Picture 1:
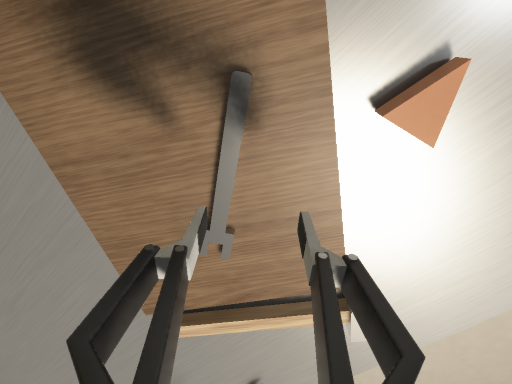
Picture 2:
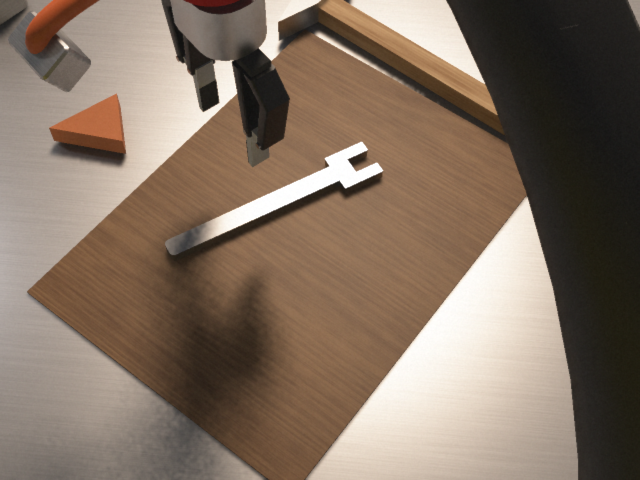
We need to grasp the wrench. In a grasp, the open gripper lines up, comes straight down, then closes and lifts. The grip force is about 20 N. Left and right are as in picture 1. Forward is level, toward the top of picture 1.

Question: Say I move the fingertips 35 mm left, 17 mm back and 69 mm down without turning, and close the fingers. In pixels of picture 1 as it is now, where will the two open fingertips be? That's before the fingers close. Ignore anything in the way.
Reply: (184, 187) and (250, 190)

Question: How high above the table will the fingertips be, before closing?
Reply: 14 mm

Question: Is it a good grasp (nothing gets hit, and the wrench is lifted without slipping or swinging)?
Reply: No
